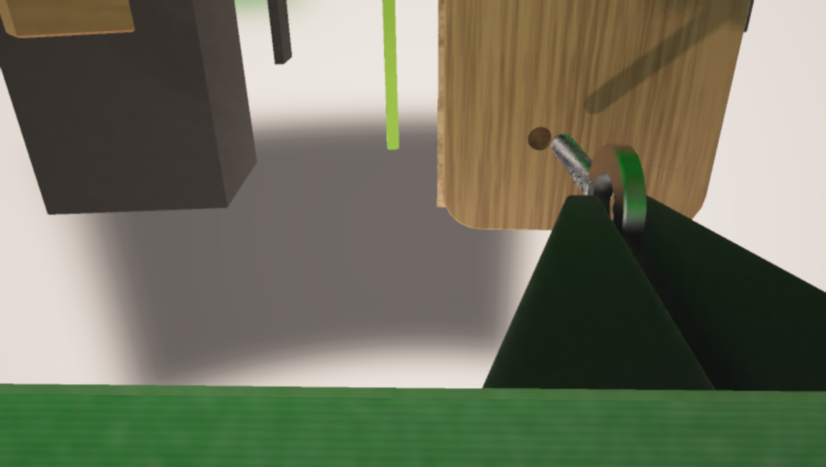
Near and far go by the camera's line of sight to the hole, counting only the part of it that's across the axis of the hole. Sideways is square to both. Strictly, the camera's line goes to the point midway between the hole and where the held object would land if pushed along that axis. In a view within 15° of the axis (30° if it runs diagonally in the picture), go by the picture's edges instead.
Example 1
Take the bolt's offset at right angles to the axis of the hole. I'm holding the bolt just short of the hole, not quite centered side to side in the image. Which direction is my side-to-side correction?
Leftward.
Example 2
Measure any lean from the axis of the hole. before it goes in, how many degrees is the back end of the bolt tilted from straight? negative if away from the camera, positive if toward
-2°
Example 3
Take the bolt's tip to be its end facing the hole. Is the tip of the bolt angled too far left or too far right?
Too far left
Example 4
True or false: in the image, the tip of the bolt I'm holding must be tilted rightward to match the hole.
True
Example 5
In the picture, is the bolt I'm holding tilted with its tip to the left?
Yes
